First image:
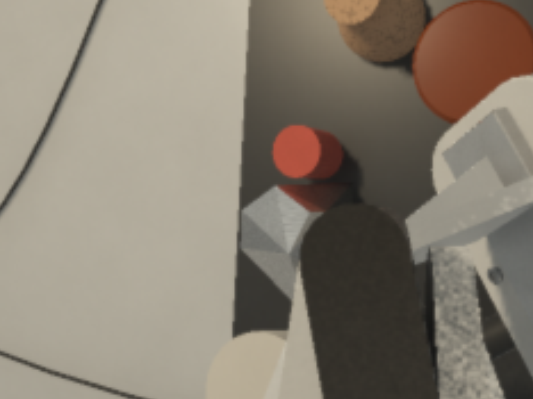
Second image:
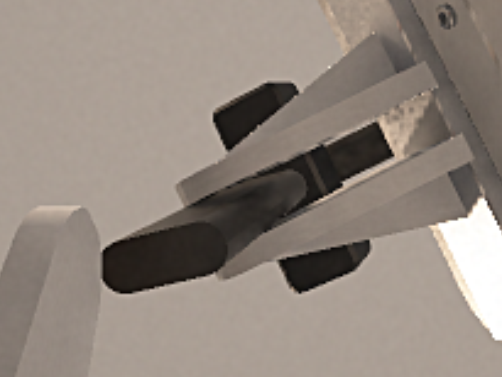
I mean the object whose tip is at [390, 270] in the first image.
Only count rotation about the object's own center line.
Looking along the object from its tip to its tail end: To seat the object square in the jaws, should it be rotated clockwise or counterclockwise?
Counterclockwise
